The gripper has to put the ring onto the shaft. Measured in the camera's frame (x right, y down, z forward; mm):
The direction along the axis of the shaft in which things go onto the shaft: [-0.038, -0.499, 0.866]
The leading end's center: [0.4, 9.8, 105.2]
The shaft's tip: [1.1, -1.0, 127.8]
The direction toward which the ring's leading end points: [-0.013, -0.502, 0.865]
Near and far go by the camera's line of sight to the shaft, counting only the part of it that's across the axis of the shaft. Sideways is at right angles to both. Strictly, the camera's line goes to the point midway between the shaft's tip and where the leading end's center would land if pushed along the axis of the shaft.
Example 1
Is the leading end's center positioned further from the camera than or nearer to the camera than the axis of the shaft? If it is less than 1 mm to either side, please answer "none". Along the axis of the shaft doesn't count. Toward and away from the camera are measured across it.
nearer

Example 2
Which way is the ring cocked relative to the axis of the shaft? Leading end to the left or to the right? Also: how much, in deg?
right, 1°

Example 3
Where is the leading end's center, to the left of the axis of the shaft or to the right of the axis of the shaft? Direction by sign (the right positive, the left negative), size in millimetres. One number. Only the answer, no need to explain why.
-1.5
